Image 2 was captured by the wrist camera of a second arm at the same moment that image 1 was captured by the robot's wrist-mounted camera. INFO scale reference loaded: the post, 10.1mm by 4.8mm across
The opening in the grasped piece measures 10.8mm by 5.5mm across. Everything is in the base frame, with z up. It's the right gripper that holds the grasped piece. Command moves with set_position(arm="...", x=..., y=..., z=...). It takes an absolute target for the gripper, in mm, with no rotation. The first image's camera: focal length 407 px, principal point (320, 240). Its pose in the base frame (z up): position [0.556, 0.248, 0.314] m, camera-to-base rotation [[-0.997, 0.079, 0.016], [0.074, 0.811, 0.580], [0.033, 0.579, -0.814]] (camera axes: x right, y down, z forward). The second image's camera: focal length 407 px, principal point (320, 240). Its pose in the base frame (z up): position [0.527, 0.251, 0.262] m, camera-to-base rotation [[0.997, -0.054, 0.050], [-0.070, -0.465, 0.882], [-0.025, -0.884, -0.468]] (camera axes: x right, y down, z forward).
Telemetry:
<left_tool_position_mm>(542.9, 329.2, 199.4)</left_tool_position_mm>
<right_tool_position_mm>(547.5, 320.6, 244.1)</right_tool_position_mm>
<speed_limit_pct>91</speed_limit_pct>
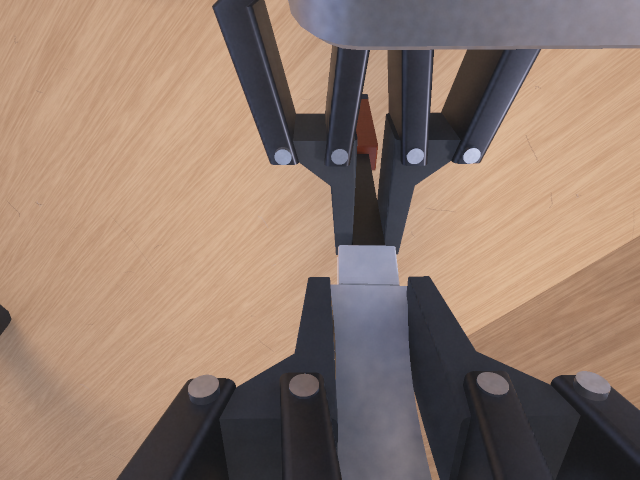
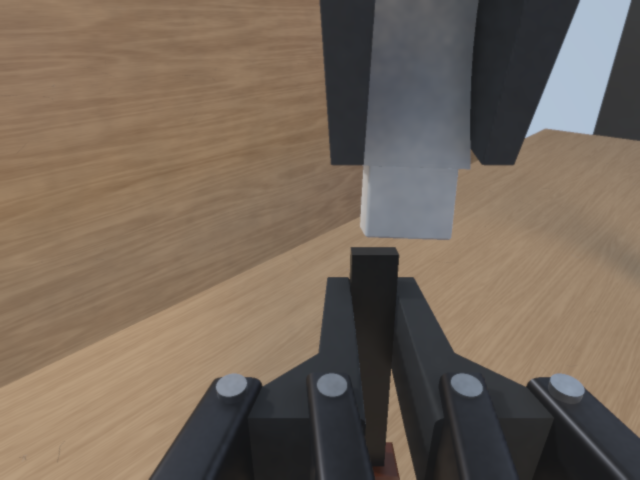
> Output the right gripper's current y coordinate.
320.6
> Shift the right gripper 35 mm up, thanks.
set_position(arm="right", x=547.5, y=320.6, z=279.1)
